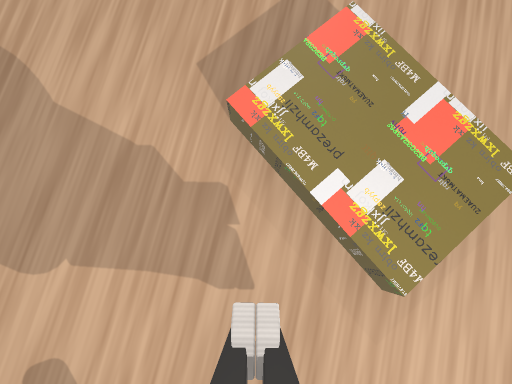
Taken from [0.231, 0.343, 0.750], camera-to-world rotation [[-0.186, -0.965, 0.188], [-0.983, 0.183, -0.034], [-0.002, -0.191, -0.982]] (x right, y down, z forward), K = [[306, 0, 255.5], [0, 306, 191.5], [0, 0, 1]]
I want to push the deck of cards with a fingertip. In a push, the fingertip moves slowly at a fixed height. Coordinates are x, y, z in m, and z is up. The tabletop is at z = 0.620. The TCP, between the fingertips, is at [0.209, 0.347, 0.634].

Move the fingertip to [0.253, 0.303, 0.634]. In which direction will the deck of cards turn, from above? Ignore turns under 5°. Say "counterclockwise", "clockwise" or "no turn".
no turn

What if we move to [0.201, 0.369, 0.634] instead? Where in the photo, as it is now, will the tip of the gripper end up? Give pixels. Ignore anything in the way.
[198, 351]

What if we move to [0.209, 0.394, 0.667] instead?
[71, 378]

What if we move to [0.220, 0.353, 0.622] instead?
[235, 282]

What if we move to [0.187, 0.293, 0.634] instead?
[418, 350]

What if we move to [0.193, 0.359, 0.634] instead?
[229, 370]
